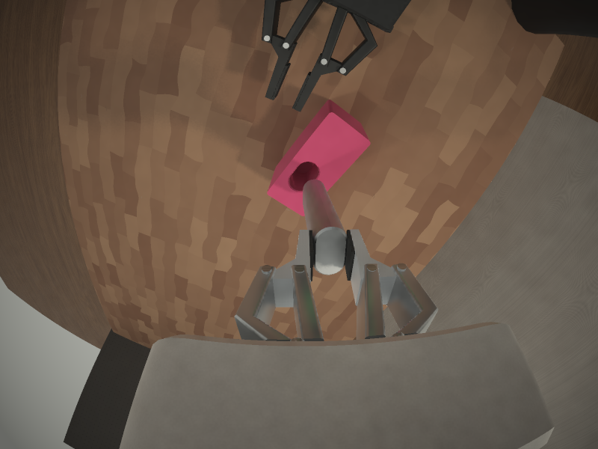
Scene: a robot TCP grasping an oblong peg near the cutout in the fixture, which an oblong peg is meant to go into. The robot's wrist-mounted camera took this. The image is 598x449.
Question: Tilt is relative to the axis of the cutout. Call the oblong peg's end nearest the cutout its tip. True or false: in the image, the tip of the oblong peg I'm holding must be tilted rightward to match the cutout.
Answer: True
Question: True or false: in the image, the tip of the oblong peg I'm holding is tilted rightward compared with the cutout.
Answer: False
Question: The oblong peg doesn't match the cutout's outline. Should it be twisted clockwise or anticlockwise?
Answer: clockwise
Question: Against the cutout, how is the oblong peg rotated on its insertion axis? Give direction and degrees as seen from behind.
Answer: Anticlockwise 36°
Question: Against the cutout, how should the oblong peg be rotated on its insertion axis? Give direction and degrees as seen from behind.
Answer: Clockwise 36°
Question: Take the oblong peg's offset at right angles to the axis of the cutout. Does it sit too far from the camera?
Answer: Yes.
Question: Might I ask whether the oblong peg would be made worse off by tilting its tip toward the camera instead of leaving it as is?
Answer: No
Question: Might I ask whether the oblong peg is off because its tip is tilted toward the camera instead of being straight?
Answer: No
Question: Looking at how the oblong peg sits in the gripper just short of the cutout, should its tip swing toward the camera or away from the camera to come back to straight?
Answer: Its tip should swing 12° toward the camera.
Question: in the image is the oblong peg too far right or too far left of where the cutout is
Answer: too far right
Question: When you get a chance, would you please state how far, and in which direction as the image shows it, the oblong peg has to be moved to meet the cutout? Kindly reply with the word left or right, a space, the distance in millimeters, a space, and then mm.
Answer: left 10.3 mm
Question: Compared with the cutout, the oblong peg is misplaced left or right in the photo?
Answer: Right
